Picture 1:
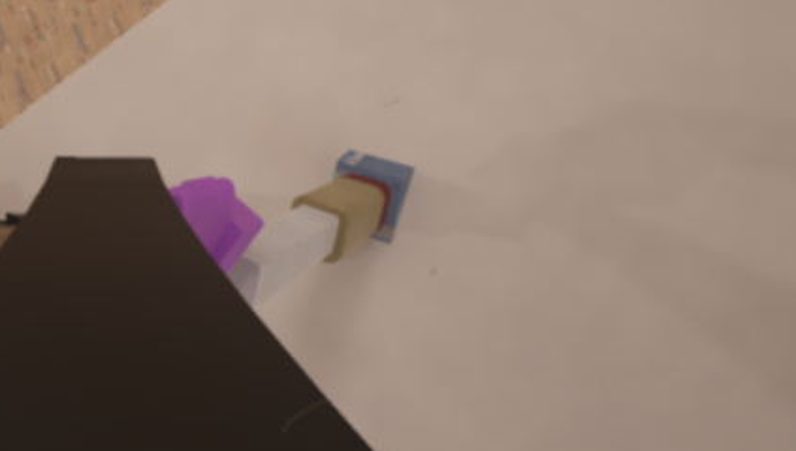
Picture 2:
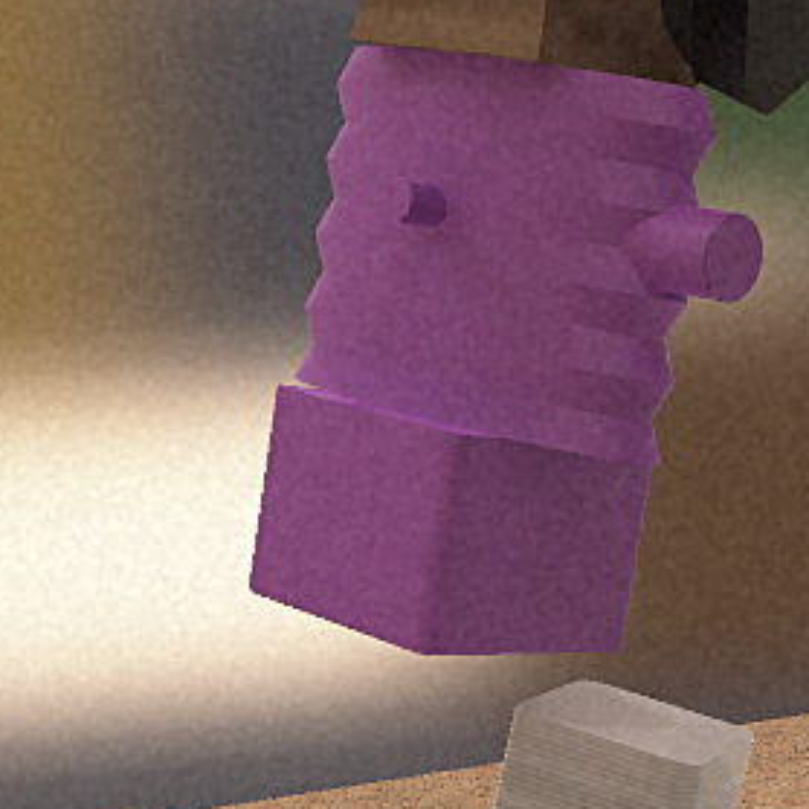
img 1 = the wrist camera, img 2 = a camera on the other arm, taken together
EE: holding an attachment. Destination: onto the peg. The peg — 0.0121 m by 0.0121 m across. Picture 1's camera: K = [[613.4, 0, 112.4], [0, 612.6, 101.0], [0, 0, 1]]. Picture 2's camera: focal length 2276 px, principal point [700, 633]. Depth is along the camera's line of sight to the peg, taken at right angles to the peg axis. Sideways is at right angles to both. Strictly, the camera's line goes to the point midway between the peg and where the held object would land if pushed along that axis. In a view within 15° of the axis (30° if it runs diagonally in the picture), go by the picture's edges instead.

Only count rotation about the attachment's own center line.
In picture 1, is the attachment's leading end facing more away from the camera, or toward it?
Away
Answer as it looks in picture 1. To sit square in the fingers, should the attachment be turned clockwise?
No
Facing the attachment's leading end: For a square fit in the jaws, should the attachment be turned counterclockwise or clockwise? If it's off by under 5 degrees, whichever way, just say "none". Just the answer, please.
Clockwise
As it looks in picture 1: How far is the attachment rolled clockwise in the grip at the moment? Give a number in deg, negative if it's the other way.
22.8
